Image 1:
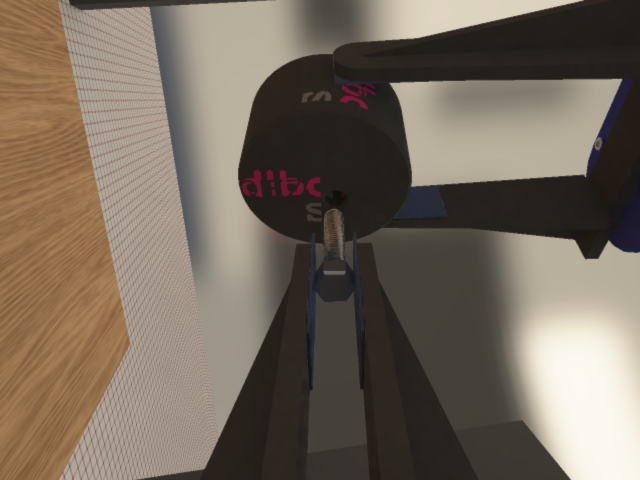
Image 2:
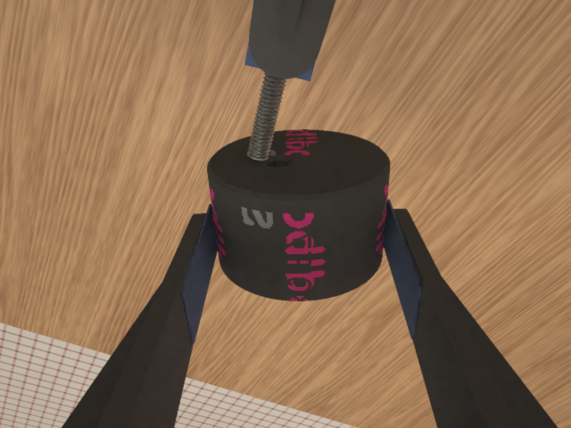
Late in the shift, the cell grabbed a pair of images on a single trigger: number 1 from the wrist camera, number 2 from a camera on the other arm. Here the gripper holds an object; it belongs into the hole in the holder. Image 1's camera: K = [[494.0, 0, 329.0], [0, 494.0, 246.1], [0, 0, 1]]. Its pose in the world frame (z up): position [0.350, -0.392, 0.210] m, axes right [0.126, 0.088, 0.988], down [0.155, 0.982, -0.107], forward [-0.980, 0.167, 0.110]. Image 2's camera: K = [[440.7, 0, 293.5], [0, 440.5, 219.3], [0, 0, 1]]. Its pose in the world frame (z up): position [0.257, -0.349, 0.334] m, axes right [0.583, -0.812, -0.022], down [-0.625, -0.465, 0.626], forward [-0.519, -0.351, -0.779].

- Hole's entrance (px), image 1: [335, 200]
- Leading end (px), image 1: [333, 217]
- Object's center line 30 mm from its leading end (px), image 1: [334, 271]
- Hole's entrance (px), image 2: [277, 161]
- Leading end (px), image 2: [257, 156]
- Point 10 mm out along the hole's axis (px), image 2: [276, 125]
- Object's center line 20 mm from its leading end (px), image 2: [273, 84]
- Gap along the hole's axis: 1.3 mm
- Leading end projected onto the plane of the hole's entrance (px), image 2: [257, 160]
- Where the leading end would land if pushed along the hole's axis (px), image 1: [333, 214]
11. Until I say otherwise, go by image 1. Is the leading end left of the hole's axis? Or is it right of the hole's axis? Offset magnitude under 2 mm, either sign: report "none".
none
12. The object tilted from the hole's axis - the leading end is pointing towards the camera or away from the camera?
Away
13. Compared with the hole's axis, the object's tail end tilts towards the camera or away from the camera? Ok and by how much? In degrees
Towards, 15.6 deg
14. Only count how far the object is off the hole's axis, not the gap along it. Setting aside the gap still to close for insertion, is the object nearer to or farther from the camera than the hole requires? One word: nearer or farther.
farther
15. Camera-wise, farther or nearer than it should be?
Farther
